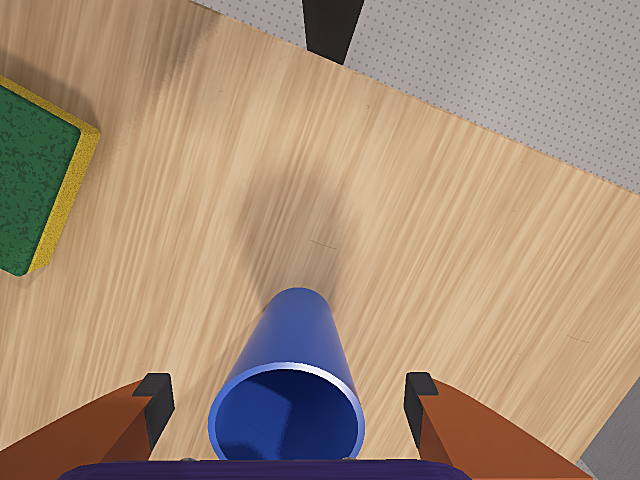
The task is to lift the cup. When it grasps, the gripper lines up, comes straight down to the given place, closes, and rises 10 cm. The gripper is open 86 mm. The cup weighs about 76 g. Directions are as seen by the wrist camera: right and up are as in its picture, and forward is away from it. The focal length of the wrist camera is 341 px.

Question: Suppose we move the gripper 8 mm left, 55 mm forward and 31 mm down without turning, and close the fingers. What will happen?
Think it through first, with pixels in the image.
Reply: Open fingertips: (203, 403) and (364, 403)
Their height above the table: 95 mm
Way in: clear.
The fingers overlap it by 17 mm from their tips.
Width at the pads: 75 mm
Once gripped, the pads press on it head-on.
Weight: about 76 g
Center of mass: (294, 358), 4 mm horizontally from the middle of where it's gripped
The pads can hold that.
Answer: It's held firmly, and lifts cleanly.
